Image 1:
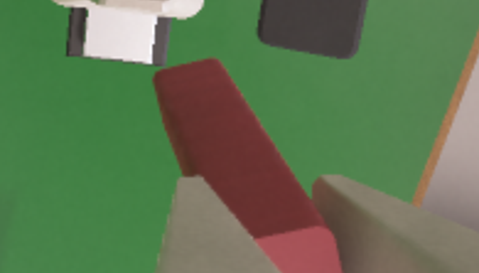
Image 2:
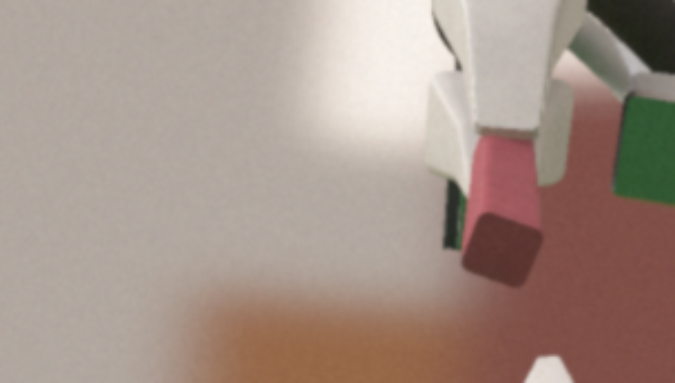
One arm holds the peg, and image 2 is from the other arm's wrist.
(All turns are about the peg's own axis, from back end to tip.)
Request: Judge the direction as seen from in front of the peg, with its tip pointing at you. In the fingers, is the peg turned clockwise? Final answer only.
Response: yes

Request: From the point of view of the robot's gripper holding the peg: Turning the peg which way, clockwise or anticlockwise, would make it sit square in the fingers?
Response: clockwise
